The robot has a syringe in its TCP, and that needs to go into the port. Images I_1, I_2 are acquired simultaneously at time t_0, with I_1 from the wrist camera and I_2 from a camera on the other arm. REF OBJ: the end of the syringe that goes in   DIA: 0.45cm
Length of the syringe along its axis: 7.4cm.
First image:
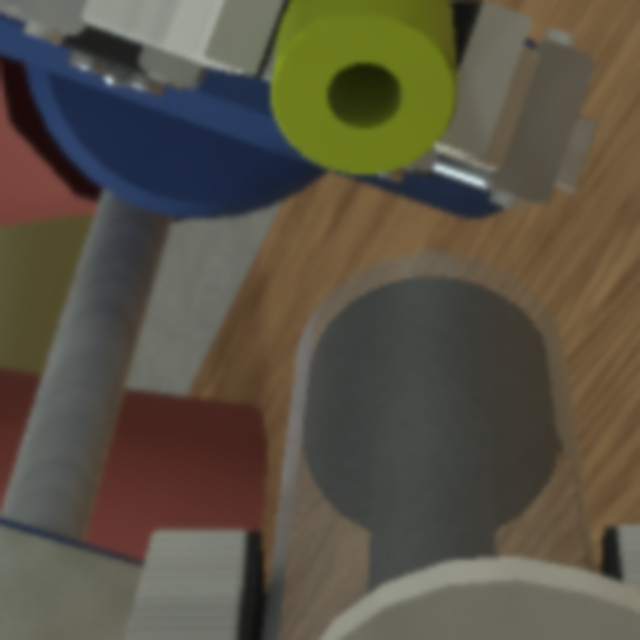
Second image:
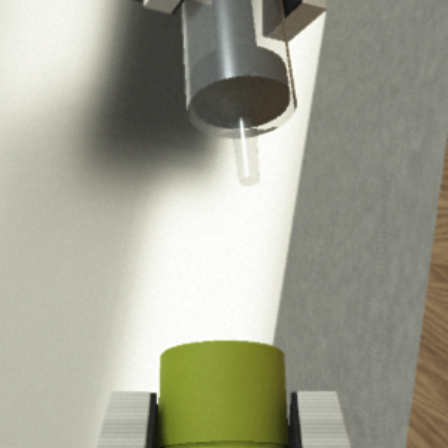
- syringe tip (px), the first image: (430, 267)
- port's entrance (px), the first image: (364, 95)
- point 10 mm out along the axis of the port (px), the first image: (363, 150)
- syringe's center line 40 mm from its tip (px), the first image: (433, 627)
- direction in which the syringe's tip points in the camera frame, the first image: [-0.01, -0.31, 0.95]
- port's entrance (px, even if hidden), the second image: (222, 353)
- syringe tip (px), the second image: (249, 181)
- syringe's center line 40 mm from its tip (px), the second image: (231, 2)
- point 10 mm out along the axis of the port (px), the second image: (221, 286)
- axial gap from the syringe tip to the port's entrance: 2.85 cm
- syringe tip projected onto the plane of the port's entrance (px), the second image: (255, 357)
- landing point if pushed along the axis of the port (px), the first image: (422, 92)

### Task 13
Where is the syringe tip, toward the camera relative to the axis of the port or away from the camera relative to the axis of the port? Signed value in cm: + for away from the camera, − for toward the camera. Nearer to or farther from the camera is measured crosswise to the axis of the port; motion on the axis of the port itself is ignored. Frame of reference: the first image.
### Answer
-0.03

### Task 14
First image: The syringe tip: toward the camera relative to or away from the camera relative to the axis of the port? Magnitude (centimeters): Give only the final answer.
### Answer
toward, 0.03 cm

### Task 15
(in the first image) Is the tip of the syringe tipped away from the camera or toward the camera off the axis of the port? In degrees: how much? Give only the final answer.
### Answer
away, 5°

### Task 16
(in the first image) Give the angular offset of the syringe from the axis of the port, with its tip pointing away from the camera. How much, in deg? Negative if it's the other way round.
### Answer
5

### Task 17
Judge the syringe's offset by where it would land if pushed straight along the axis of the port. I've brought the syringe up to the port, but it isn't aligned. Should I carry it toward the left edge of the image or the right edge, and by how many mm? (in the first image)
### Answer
The left edge, 5.5 mm

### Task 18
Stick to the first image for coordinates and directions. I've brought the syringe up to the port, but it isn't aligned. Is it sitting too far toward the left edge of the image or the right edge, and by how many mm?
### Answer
The right edge, 5.5 mm

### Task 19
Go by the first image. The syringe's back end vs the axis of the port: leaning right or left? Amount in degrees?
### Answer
left, 1°

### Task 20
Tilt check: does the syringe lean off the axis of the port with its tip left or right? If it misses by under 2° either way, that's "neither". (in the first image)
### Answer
neither
